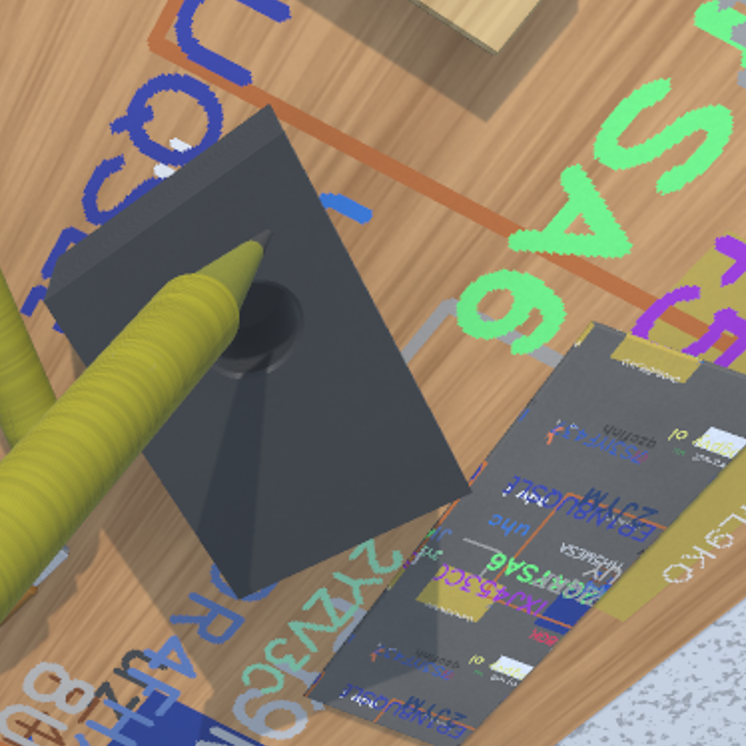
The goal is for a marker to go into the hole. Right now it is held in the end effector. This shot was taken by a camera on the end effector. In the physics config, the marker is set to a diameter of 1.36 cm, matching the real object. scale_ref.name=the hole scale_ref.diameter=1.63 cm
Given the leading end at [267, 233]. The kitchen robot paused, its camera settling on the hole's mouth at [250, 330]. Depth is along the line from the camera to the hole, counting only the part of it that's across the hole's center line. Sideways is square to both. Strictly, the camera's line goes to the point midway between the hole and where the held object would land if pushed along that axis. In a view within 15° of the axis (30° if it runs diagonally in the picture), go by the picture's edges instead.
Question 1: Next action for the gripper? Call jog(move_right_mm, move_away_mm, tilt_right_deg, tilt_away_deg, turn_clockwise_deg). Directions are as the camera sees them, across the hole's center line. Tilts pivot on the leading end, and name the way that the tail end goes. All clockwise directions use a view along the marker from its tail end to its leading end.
jog(-5.9, 16.8, 25, -3, 0)
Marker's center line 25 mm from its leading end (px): [207, 303]
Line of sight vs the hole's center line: 18 deg
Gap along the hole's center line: 6 mm
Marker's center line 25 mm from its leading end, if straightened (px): [279, 275]
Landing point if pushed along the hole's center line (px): [265, 225]
